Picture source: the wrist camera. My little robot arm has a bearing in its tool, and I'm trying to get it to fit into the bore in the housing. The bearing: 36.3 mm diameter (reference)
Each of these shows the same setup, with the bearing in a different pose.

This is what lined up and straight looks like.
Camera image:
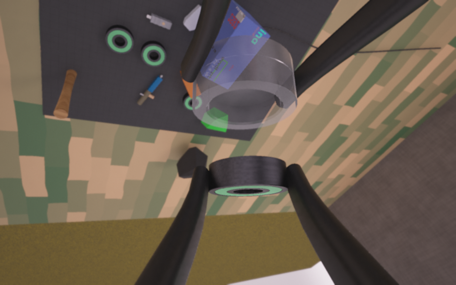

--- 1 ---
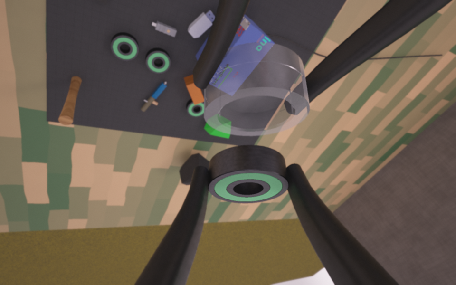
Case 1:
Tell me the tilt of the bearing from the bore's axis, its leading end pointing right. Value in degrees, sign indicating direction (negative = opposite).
-0.8
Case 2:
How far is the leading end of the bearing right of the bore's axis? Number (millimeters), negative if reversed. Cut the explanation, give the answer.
-6
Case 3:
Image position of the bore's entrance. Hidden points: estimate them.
[255, 116]
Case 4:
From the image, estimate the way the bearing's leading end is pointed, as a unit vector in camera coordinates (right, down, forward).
[-0.01, -0.82, 0.57]

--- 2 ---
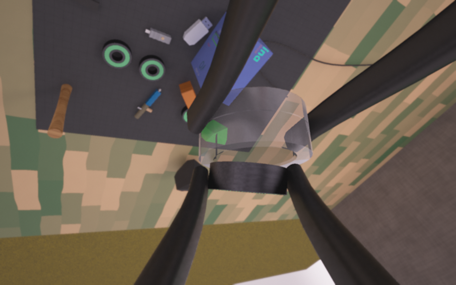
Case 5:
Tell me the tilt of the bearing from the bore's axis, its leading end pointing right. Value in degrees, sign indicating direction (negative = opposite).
6.6
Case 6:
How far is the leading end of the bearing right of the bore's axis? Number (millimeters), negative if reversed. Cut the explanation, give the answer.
-3
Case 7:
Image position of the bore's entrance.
[254, 159]
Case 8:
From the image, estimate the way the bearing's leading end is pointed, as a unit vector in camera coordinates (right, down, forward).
[0.08, -0.98, 0.20]

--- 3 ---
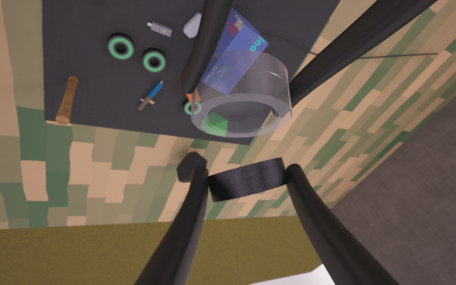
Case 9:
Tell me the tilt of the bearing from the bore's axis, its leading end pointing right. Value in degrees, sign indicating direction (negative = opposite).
-12.6
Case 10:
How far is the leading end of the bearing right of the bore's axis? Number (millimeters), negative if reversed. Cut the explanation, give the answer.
0
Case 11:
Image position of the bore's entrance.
[241, 119]
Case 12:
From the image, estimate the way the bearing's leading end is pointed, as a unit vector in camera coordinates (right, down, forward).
[-0.25, -0.96, 0.15]

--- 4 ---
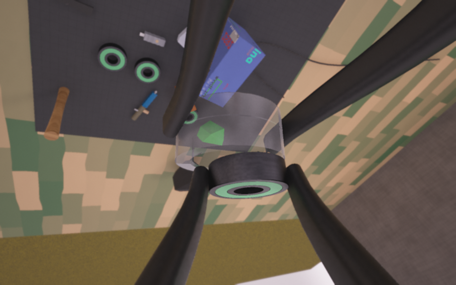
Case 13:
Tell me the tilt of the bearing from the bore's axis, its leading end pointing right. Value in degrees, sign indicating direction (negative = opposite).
-1.9
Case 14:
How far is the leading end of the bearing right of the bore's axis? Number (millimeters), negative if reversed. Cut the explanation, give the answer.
8
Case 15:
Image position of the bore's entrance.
[230, 162]
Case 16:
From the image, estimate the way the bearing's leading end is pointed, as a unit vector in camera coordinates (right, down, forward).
[-0.05, -0.91, 0.42]

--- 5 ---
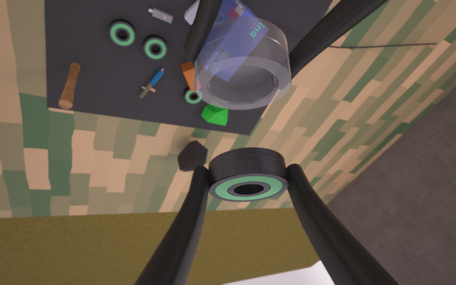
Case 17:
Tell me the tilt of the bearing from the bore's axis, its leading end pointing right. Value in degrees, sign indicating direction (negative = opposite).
-3.0
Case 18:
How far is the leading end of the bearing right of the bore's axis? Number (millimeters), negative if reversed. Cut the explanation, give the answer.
0
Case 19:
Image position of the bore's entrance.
[242, 87]
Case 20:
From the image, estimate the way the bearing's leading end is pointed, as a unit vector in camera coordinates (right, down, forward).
[-0.06, -0.85, 0.52]

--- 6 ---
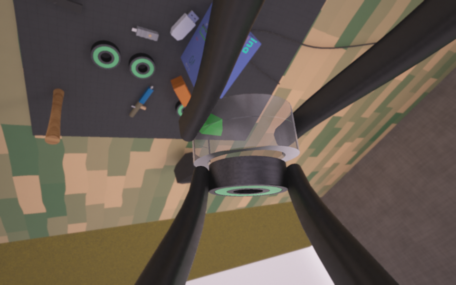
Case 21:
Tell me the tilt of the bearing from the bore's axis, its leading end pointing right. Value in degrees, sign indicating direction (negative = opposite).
3.9
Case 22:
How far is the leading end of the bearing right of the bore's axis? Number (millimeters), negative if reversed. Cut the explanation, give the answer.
0
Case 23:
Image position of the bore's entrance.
[246, 160]
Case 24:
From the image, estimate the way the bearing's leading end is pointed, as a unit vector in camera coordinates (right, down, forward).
[-0.02, -0.94, 0.34]
